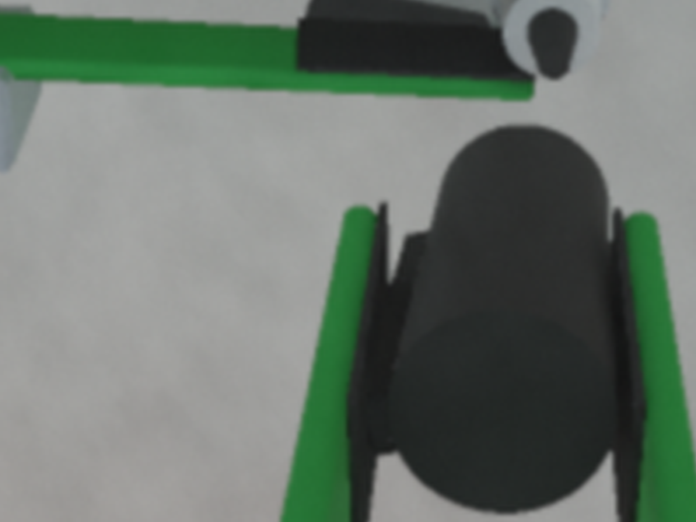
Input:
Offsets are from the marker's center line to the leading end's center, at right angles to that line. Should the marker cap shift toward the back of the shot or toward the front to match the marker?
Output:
Toward the front

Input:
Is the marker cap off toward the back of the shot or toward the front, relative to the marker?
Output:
Toward the back

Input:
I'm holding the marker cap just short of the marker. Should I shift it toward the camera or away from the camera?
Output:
I should shift it toward the camera.

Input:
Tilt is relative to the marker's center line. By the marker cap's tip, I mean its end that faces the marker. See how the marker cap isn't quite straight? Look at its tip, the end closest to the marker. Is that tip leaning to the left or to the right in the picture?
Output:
Right

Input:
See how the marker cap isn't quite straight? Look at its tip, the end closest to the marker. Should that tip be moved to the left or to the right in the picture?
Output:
Left

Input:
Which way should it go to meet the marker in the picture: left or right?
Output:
Right

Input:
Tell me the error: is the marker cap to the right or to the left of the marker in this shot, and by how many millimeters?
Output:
To the left, 4.0 millimeters

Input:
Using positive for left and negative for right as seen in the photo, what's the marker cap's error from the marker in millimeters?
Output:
+4.0 mm

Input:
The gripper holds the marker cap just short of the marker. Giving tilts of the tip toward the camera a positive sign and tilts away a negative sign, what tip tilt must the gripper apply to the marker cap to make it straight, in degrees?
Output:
+7°
